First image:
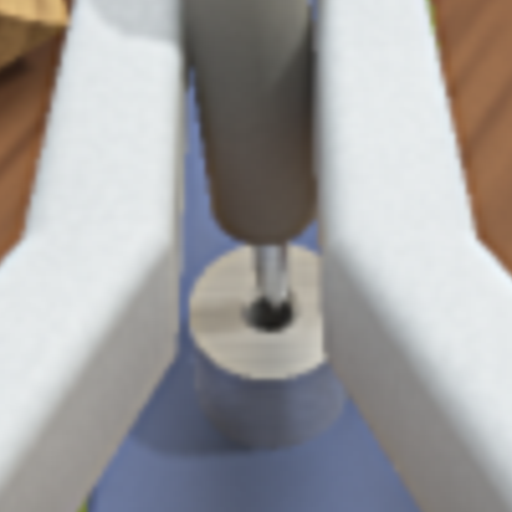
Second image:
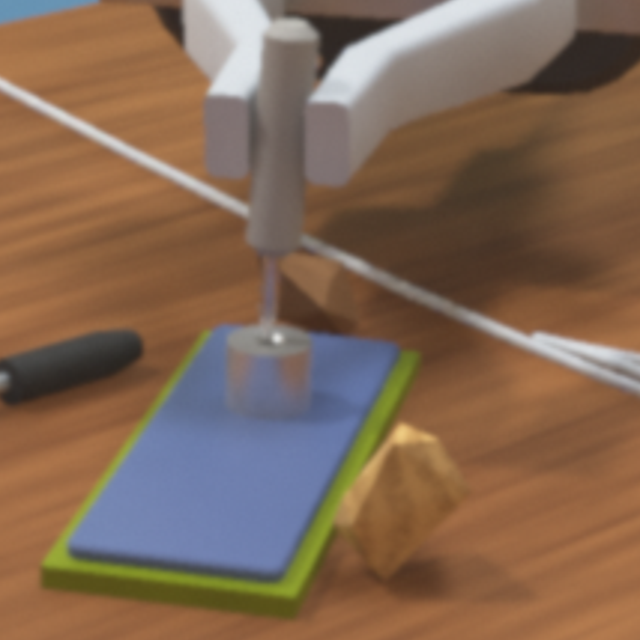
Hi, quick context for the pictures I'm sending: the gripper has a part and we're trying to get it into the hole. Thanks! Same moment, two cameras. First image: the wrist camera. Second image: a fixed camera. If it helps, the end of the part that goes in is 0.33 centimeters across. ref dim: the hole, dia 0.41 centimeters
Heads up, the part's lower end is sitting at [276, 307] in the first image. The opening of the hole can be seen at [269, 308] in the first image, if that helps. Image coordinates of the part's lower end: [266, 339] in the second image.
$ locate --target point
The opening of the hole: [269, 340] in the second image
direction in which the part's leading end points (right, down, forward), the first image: [0.04, 0.67, 0.74]
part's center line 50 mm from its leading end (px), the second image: [288, 59]
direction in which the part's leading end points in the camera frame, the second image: [-0.07, 0.93, 0.35]
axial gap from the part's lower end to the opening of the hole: 0 mm
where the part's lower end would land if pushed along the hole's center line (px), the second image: [266, 339]
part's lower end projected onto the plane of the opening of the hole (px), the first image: [276, 308]
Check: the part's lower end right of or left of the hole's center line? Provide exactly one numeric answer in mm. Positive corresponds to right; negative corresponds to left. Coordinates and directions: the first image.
1
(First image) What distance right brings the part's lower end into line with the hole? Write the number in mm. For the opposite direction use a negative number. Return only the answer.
-1
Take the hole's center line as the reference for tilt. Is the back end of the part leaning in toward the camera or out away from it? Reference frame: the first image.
toward
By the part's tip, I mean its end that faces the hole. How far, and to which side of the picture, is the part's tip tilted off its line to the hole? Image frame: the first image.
2° to the right
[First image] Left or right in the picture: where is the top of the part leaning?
Left
